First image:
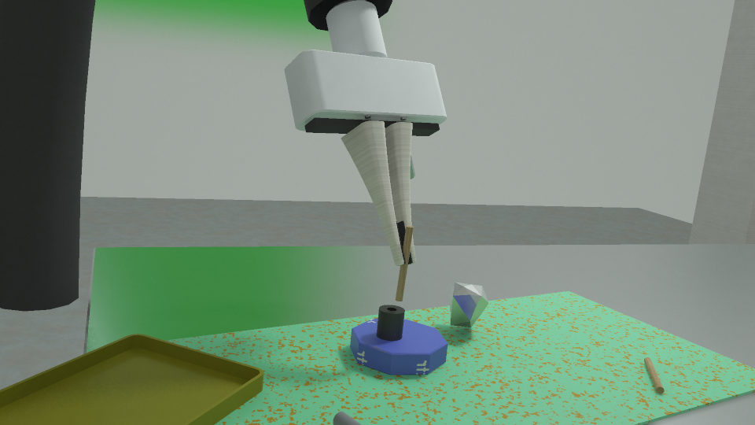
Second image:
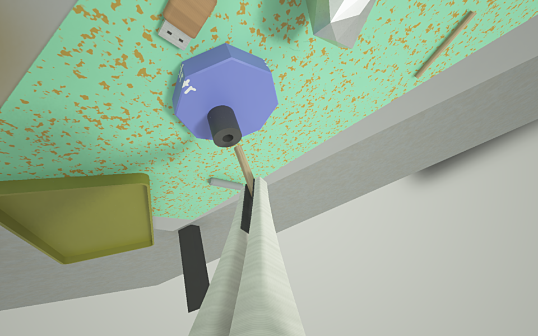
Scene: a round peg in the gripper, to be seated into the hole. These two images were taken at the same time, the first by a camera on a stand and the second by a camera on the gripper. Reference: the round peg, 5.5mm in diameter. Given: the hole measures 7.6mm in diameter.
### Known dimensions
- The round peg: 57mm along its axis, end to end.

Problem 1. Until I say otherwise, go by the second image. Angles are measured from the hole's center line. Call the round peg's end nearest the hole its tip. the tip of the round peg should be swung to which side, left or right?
right
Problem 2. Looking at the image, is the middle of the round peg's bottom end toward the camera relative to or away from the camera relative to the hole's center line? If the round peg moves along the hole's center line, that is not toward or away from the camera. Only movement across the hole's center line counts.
Away
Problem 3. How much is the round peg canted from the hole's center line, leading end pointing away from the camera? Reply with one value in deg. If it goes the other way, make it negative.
0
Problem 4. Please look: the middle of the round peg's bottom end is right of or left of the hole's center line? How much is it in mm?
Right, 4.3 mm
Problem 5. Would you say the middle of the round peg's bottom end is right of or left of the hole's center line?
Right
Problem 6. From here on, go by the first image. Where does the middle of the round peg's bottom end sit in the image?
(398, 300)
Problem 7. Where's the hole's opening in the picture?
(391, 309)
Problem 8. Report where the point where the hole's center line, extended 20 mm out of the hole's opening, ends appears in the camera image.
(394, 284)
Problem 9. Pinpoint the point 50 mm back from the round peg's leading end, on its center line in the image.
(408, 236)
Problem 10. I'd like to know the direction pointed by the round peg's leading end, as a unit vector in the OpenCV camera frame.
[-0.14, 0.97, 0.20]
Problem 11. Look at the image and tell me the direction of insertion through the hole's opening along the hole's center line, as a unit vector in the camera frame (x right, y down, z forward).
[-0.09, 0.98, 0.20]
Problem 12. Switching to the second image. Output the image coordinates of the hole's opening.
(227, 138)
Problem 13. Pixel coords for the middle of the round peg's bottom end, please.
(237, 147)
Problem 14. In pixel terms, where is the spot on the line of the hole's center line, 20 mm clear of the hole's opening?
(235, 162)
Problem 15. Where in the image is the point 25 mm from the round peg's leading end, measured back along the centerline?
(249, 179)
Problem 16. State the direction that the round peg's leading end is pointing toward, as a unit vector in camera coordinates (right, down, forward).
[-0.37, -0.81, 0.46]
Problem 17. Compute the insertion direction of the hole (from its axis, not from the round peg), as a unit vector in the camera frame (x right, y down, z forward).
[-0.33, -0.82, 0.47]
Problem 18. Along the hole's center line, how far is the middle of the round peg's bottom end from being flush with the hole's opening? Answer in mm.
8.3 mm
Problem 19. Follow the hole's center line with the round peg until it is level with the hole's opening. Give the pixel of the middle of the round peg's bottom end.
(234, 138)
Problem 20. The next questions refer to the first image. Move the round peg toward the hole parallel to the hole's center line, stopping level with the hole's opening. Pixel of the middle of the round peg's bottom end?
(397, 310)
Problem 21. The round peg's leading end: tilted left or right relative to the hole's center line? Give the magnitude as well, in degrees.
Left, 2 degrees
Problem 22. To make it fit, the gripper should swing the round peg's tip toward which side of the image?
Right
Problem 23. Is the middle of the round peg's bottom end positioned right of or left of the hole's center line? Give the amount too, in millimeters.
Right, 4.5 mm
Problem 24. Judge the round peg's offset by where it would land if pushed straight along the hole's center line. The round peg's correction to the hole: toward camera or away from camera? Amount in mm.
Away from camera, 1.9 mm.
